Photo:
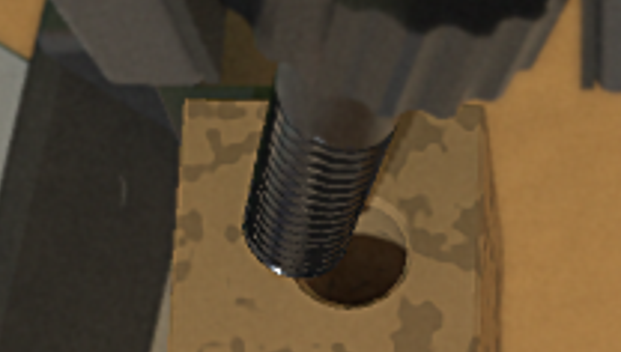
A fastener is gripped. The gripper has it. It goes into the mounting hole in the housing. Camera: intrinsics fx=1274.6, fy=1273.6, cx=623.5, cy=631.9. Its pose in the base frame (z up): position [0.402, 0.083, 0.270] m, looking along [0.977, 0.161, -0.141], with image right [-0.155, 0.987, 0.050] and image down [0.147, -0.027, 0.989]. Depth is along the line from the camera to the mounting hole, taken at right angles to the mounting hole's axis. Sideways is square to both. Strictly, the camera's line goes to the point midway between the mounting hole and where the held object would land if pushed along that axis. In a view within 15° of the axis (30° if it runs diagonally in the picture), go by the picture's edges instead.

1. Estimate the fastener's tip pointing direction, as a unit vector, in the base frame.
[0.97, -0.23, 0.03]
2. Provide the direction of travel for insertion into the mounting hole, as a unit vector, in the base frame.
[0.99, 0.13, 0.03]
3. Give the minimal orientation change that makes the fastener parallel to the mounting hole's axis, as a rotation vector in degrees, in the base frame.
[-1, 0, 21]
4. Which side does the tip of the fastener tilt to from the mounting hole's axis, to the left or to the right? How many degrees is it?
19° left
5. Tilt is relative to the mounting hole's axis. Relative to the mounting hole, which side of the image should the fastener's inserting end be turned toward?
Right
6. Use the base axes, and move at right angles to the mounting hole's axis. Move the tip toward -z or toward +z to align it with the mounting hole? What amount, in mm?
0.1 mm +z
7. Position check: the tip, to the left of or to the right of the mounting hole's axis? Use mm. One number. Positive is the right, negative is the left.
-3.3
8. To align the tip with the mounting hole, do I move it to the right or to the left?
right
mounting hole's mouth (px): (350, 249)
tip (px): (295, 232)
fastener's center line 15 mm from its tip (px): (328, 126)
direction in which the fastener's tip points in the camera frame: [-0.38, 0.18, 0.91]
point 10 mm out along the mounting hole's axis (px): (324, 183)
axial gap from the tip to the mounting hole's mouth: 2.8 mm
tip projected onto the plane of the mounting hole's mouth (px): (303, 250)
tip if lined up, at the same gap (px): (343, 232)
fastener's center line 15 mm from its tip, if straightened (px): (242, 119)
